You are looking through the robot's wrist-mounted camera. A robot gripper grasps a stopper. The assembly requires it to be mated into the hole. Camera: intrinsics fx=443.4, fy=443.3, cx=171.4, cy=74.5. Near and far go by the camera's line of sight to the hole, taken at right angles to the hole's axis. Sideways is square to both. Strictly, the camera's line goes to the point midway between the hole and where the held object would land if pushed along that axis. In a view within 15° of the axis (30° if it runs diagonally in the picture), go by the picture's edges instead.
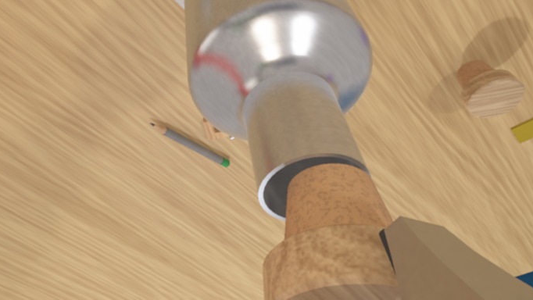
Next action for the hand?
Swing the stopper's rear end 6° right, pivoting on its leading end. Move the stopper 4.1 mm left and 0.5 mm to the far side. Then push it straight in.

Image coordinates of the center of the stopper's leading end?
(329, 190)

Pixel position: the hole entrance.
(314, 190)

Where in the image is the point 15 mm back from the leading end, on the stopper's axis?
(339, 239)

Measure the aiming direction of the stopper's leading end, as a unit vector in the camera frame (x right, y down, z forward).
[0.11, -0.63, 0.77]

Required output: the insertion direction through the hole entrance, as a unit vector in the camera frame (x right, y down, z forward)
[0.00, -0.61, 0.79]

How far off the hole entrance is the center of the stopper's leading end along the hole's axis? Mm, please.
1.4 mm

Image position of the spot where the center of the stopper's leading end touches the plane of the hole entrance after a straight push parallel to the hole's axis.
(328, 186)

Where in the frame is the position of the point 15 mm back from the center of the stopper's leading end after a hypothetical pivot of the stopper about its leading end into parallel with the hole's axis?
(346, 239)
